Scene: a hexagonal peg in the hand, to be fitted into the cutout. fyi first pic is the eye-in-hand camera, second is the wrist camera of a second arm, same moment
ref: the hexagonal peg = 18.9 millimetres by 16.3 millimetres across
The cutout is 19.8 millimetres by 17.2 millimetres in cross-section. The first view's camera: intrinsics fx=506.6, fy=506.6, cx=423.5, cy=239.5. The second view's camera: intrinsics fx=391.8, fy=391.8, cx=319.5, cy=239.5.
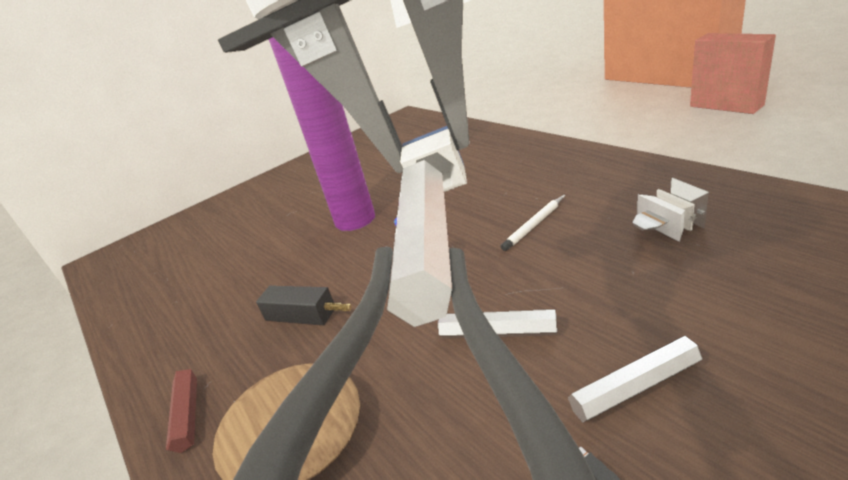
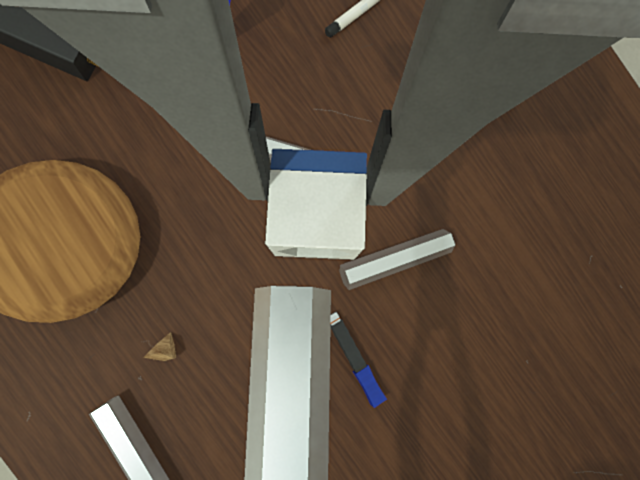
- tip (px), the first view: [421, 181]
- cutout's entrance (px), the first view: [434, 173]
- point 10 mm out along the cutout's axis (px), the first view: [434, 182]
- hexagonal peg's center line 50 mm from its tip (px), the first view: [420, 236]
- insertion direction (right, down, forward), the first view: [0.01, -0.51, 0.86]
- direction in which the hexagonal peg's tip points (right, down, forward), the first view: [0.00, -0.47, 0.88]
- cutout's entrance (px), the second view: [314, 253]
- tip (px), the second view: [293, 289]
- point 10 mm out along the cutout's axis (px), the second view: [313, 292]
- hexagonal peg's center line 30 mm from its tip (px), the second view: [288, 418]
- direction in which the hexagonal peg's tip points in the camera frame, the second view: [0.02, -0.98, 0.20]
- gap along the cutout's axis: 9.6 mm
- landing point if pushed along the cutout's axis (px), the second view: [295, 250]
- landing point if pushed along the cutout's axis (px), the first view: [421, 172]
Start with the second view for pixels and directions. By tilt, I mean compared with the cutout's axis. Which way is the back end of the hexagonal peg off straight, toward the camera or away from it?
Toward the camera, by 2°.
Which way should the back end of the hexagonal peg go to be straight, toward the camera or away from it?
Away from the camera, by 2°.
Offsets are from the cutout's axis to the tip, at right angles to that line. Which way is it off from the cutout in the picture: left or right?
Left
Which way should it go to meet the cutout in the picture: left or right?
Right
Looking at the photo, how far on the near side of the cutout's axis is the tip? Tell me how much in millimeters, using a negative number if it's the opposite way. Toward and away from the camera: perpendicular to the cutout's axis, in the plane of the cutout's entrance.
2.4
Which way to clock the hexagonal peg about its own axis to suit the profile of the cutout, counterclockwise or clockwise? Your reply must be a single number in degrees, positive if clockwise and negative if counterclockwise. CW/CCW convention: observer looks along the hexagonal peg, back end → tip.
-1
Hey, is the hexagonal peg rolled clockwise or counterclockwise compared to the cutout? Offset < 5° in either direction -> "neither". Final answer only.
neither
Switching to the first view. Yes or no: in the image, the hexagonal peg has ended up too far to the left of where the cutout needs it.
Yes
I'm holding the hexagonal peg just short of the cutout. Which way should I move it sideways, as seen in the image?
Right.
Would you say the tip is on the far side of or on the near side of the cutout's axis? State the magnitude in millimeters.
near side, 0.4 mm
